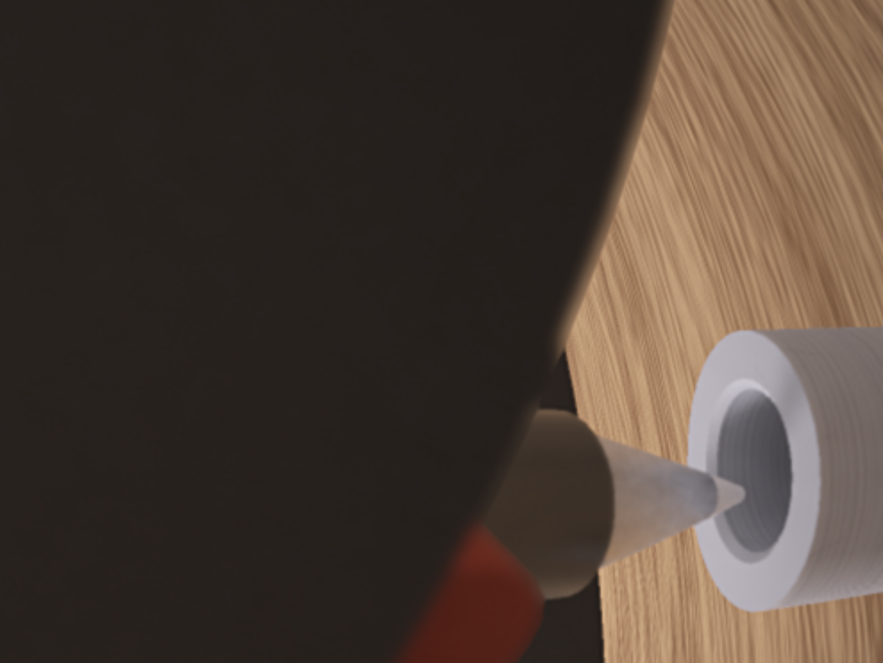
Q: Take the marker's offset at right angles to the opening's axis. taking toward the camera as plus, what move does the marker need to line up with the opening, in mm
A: -4.0 mm

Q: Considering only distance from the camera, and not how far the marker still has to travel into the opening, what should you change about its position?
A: Move it farther from the camera

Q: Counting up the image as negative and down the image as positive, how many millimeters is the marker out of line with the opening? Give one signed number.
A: +2.7 mm

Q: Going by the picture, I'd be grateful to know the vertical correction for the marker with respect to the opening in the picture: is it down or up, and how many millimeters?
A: Up, 2.7 mm

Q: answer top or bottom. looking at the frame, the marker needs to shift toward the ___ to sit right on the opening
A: top

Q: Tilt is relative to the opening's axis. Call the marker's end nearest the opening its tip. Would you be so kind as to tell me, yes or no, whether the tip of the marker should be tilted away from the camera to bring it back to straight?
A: No

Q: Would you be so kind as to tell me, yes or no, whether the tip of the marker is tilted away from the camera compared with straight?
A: Yes

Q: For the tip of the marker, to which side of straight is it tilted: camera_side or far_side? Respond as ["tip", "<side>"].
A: ["tip", "far_side"]
